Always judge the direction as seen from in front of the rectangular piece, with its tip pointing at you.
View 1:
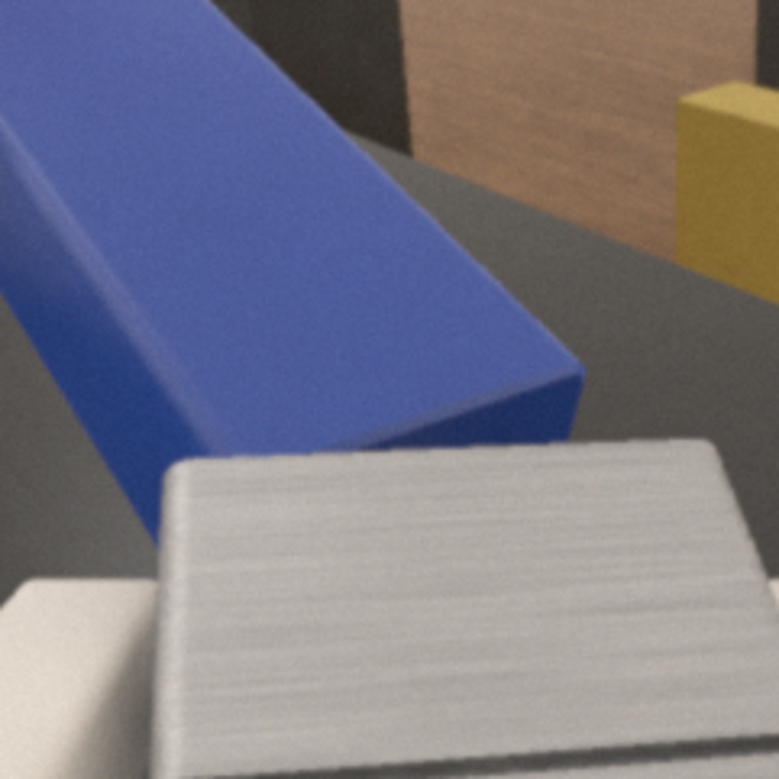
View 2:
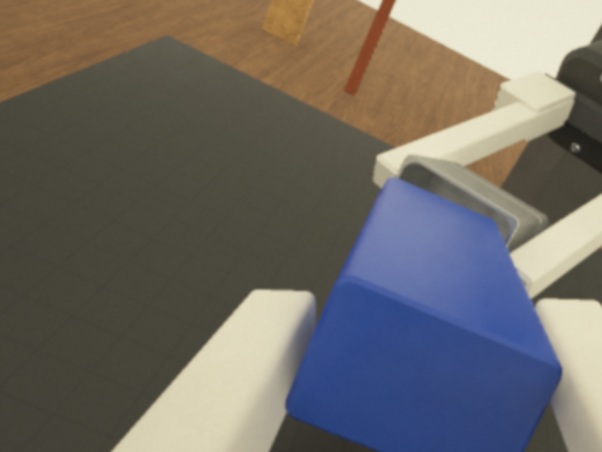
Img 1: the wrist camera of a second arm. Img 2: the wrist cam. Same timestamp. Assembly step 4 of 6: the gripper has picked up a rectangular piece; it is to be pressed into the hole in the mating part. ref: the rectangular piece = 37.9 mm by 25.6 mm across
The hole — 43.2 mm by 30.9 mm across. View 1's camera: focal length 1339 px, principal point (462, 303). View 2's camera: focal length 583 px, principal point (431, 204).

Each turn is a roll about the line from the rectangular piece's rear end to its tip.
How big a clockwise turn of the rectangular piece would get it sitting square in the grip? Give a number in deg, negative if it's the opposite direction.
22

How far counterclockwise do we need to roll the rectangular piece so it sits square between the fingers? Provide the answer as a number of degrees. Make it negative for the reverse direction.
-22

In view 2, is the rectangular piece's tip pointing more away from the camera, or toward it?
away
